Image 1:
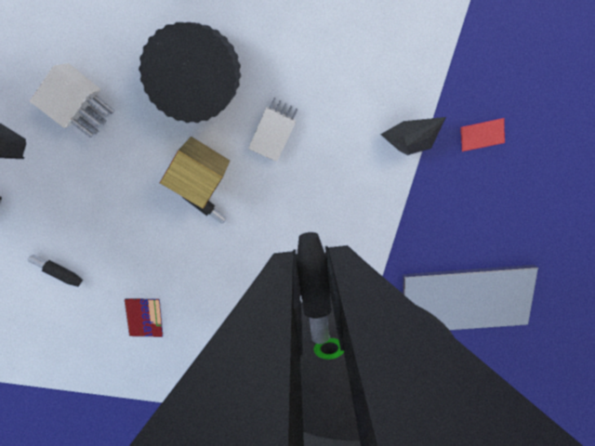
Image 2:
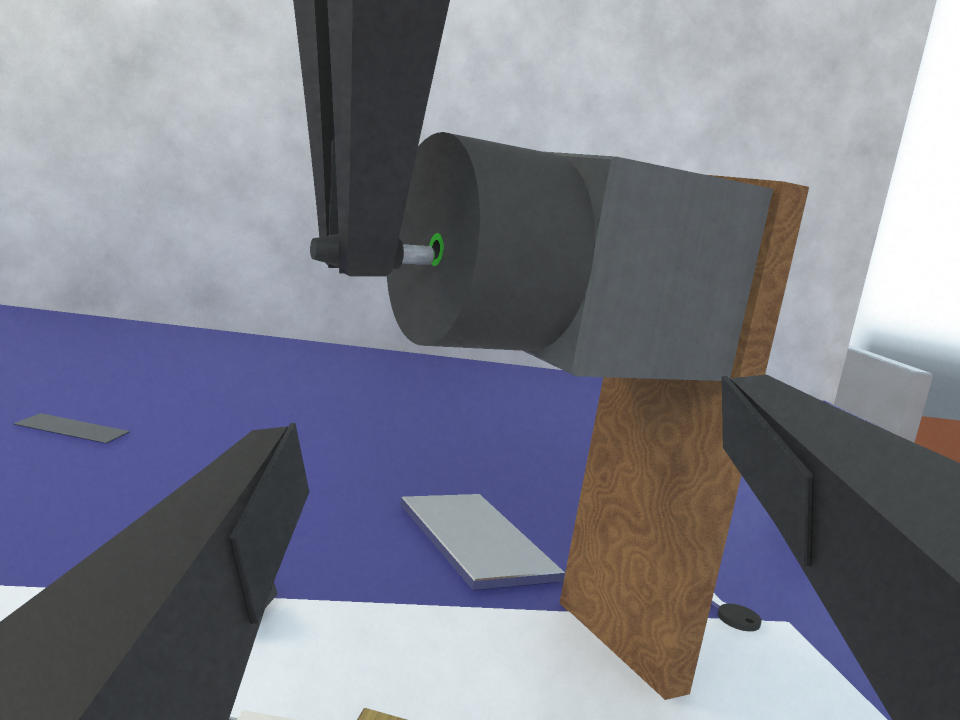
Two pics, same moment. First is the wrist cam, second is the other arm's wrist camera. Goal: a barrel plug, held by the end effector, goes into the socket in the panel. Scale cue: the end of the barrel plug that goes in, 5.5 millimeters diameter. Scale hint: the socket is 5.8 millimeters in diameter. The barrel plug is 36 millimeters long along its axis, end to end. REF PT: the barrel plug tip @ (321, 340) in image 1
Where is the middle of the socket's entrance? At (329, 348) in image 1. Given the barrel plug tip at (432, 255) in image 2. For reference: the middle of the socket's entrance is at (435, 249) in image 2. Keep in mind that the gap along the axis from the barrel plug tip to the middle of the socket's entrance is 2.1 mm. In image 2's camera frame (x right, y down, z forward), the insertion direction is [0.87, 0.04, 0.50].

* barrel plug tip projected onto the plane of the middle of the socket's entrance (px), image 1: (321, 345)
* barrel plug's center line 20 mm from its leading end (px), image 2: (367, 251)
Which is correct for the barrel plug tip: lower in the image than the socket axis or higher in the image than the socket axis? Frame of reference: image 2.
lower
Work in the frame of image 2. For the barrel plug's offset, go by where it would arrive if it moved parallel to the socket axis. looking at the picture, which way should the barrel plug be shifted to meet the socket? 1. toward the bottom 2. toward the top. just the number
2
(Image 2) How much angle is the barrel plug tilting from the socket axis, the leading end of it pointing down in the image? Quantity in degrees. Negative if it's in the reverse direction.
-3
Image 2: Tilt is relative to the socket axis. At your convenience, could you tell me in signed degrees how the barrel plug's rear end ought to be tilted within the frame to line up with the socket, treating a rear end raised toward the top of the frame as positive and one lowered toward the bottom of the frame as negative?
+3°
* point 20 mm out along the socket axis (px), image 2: (372, 242)
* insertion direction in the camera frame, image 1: [0.11, 0.91, 0.40]
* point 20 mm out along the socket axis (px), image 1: (323, 294)
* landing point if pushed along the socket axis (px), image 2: (438, 256)
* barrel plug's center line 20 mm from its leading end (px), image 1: (314, 284)
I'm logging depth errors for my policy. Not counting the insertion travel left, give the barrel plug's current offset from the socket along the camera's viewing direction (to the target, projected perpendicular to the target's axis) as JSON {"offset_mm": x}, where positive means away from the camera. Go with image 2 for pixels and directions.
{"offset_mm": -2.2}
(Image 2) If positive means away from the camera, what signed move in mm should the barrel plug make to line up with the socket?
+2.2 mm
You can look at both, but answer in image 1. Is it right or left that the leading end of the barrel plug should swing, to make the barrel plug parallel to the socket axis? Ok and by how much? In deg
0 deg
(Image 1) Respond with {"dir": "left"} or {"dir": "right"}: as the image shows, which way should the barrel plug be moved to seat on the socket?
{"dir": "right"}
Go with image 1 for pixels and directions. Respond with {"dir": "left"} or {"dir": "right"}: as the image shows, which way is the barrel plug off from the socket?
{"dir": "left"}
